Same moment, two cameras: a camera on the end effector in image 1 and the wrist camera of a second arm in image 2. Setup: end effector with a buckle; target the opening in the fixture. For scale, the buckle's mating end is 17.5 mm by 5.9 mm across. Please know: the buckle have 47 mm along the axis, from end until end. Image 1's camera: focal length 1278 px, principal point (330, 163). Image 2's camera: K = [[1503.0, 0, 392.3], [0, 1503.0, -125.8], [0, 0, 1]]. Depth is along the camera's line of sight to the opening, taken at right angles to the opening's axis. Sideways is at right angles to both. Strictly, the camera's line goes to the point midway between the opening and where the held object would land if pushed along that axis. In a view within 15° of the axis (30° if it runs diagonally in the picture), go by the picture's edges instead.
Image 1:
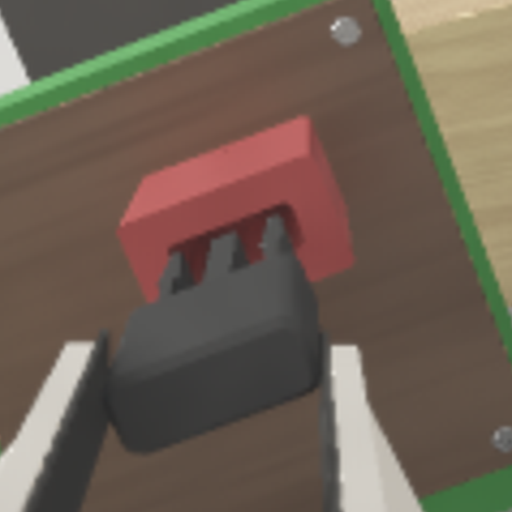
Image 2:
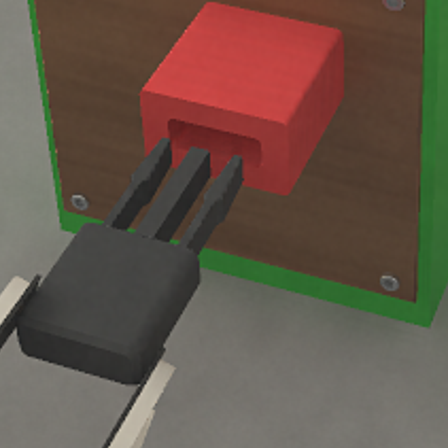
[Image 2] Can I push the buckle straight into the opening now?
Yes. It's lined up and straight, so slide it straight in.

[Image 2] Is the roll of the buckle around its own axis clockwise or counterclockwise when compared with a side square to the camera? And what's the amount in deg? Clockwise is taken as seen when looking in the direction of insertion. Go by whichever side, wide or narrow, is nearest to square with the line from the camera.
counterclockwise, 27 degrees

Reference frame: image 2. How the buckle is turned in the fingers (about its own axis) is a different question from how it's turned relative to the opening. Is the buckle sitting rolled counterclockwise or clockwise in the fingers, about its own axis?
counterclockwise

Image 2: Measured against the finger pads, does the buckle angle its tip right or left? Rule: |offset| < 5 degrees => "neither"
neither
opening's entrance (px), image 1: (236, 246)
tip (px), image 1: (232, 254)
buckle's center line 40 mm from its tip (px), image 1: (215, 365)
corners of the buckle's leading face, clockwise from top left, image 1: (170, 255), (279, 213), (295, 253), (187, 294)
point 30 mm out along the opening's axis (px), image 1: (224, 319)
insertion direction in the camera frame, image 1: [-0.03, -0.22, 0.98]
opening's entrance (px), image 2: (214, 143)
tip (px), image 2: (202, 159)
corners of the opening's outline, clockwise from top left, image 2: (167, 117), (261, 139), (262, 168), (169, 146)
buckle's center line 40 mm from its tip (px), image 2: (95, 323)
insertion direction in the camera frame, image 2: [0.32, -0.50, 0.81]
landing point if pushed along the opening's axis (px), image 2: (214, 141)
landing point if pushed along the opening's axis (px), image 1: (234, 244)

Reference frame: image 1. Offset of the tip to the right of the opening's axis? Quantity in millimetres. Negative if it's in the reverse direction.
0
